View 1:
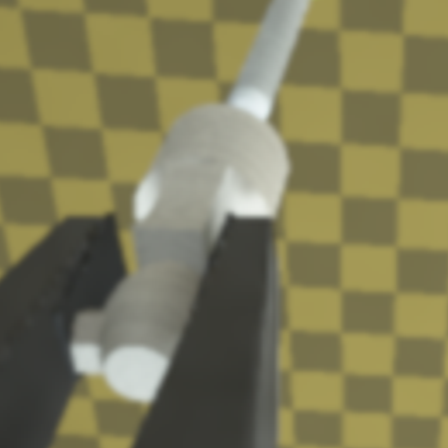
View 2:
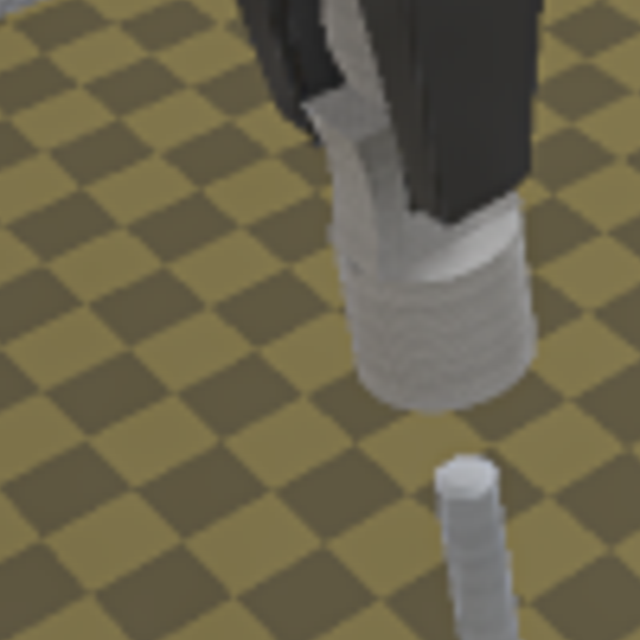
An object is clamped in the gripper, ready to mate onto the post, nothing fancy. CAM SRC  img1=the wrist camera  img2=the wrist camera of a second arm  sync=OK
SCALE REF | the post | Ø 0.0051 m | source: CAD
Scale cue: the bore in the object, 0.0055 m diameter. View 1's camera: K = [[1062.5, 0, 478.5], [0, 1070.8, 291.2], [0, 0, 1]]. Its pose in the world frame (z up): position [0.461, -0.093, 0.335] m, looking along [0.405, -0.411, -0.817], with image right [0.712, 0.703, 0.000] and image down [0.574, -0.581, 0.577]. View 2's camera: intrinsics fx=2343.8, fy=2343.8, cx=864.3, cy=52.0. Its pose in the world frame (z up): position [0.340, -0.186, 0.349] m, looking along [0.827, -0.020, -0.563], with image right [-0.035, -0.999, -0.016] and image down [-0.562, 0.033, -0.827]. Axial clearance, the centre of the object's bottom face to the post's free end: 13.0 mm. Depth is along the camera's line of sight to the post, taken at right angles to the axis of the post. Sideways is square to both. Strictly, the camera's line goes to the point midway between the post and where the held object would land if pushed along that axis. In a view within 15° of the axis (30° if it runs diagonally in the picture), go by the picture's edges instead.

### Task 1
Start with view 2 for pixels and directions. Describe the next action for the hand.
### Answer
It's lined up and straight, so slide it straight on.
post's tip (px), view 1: (247, 109)
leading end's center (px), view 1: (226, 158)
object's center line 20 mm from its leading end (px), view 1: (188, 253)
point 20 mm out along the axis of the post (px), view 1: (215, 188)
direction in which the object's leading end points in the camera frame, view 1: [0.00, -0.58, 0.82]
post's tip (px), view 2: (463, 471)
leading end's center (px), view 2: (446, 353)
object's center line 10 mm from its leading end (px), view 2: (431, 255)
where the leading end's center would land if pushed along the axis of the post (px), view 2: (464, 471)
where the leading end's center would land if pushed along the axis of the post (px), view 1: (246, 109)
